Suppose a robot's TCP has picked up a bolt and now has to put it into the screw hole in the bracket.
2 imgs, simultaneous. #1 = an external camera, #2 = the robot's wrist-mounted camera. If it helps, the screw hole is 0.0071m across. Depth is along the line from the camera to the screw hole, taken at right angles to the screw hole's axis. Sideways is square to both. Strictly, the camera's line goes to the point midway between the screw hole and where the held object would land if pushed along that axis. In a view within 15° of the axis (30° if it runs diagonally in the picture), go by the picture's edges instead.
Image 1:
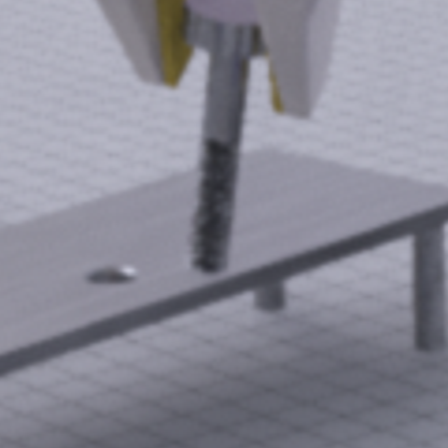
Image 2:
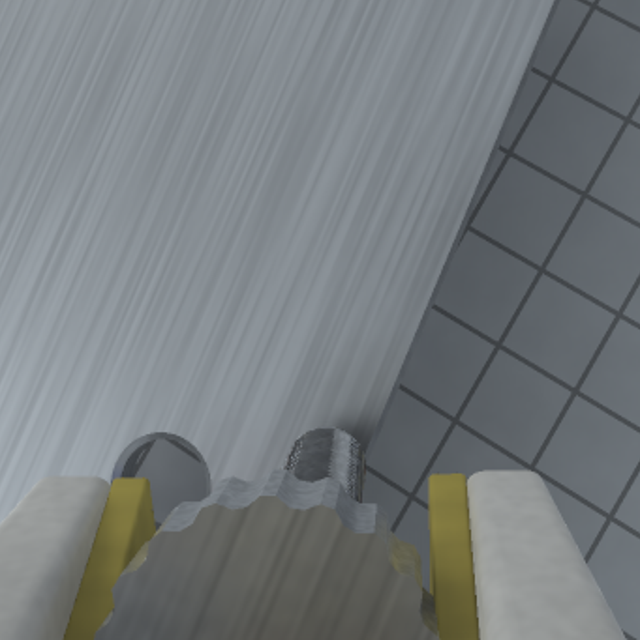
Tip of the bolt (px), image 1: (206, 265)
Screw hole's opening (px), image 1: (111, 275)
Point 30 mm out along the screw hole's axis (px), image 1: (103, 69)
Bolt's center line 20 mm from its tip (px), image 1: (221, 134)
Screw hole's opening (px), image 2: (160, 486)
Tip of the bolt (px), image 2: (326, 465)
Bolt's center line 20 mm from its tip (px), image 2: (304, 541)
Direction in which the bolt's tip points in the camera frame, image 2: [0.02, 0.06, 1.00]
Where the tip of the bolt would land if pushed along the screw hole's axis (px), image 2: (331, 462)
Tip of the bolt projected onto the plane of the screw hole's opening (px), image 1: (207, 278)

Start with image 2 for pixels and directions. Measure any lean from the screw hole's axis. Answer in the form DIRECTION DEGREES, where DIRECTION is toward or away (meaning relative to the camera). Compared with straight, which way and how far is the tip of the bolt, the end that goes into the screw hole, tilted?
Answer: away 7

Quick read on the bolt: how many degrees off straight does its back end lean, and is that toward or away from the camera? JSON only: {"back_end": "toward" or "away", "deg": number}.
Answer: {"back_end": "toward", "deg": 7}

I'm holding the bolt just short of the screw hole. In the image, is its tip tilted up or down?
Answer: Up

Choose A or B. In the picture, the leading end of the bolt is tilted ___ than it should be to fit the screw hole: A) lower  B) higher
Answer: B

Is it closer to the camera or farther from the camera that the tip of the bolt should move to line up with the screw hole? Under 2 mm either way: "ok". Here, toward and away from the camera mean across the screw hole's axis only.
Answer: Farther

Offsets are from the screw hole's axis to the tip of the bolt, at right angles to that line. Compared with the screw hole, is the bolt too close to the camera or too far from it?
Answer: Too close
